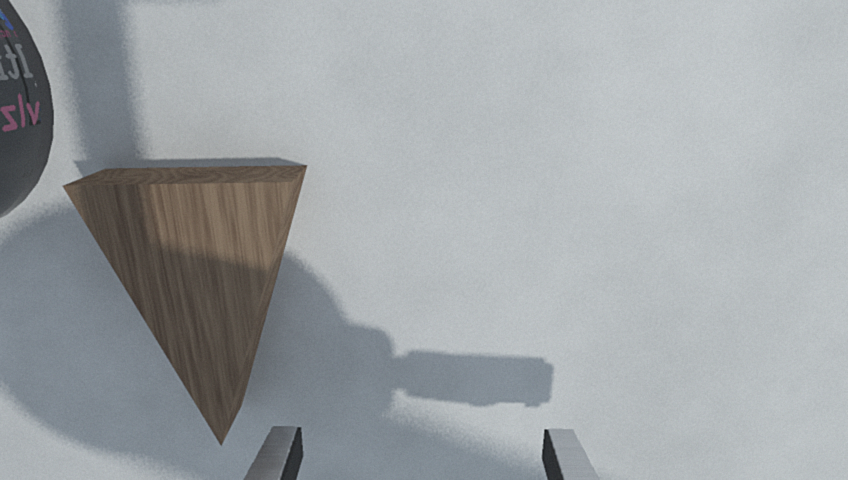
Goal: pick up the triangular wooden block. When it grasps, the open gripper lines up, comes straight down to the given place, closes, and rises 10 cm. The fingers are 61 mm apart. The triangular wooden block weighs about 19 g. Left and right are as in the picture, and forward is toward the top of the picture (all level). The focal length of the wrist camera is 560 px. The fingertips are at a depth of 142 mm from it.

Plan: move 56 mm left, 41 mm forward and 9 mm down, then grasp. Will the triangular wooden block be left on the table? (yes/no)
no

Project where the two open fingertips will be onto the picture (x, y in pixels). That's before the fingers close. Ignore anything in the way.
(69, 279) and (318, 282)

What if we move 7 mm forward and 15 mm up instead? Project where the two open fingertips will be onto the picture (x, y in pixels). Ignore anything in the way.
(286, 461) and (558, 464)
